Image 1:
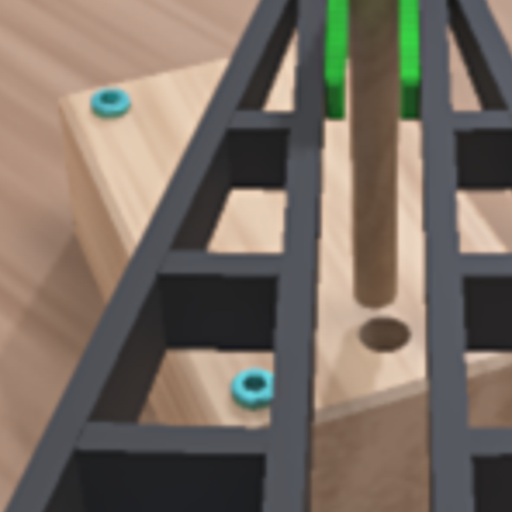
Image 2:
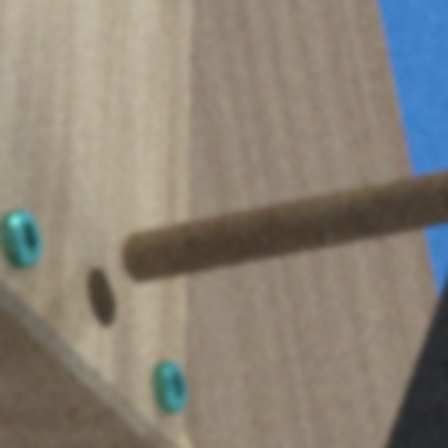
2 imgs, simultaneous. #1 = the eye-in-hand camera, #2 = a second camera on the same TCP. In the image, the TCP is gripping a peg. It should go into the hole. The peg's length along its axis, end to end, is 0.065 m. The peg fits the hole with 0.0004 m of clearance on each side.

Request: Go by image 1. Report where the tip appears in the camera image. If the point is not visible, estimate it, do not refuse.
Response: (375, 296)
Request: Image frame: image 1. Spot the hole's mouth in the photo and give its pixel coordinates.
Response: (384, 334)
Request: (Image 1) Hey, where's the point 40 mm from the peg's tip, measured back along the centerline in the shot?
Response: (373, 15)
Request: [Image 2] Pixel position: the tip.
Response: (130, 259)
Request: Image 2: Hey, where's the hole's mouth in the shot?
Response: (101, 297)
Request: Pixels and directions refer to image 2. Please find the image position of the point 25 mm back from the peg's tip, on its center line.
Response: (383, 209)
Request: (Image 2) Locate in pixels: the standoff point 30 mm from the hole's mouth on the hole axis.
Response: (414, 214)
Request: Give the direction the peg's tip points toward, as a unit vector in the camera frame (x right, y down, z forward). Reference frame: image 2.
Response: [-0.95, 0.22, 0.23]
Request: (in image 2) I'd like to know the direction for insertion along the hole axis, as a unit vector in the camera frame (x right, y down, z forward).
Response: [-0.95, 0.27, 0.13]
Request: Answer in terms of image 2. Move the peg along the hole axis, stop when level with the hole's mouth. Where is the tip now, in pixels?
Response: (105, 266)
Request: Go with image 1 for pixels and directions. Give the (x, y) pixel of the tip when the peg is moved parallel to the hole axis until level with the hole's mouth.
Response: (375, 313)
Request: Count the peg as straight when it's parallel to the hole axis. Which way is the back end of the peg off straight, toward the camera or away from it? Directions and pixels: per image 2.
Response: Toward the camera, by 5°.
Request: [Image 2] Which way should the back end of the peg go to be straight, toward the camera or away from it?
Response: Away from the camera, by 5°.
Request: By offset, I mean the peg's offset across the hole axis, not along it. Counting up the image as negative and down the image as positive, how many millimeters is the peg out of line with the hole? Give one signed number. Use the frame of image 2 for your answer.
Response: -2.6 mm
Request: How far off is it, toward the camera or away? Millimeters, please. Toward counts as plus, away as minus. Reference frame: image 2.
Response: -2.3 mm
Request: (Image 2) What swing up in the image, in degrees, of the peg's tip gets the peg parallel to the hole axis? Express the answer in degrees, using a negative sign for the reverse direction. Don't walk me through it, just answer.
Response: -3
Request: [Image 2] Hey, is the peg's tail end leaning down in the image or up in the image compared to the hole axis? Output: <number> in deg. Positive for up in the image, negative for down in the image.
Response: -3
